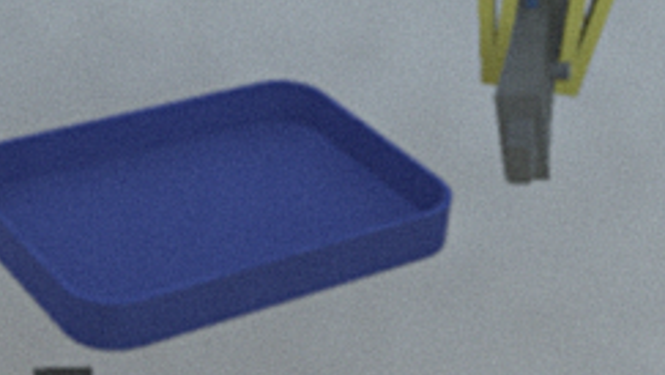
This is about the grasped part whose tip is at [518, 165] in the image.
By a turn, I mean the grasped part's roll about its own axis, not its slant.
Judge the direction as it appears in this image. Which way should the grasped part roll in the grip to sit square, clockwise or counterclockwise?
Clockwise

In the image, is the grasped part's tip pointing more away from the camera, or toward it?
Toward

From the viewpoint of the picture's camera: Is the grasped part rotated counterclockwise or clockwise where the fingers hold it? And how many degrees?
14° counterclockwise

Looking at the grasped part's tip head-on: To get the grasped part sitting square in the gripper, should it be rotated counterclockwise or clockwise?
Clockwise

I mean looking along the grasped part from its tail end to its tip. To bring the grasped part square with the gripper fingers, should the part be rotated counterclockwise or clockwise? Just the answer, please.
Counterclockwise
